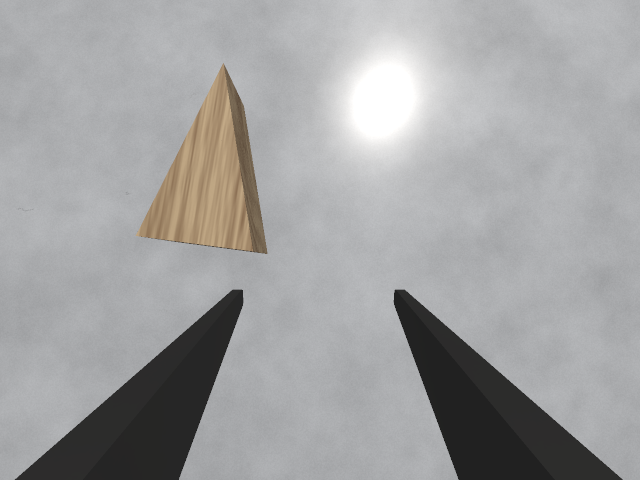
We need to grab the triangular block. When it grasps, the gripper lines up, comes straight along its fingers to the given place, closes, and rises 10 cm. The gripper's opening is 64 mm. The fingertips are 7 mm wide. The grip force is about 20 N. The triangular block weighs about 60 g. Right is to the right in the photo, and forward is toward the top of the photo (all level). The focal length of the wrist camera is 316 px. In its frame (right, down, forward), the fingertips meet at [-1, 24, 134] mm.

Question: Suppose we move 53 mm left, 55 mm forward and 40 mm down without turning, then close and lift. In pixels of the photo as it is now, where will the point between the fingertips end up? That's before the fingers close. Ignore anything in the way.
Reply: [223, 189]

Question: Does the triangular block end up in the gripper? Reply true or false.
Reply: true
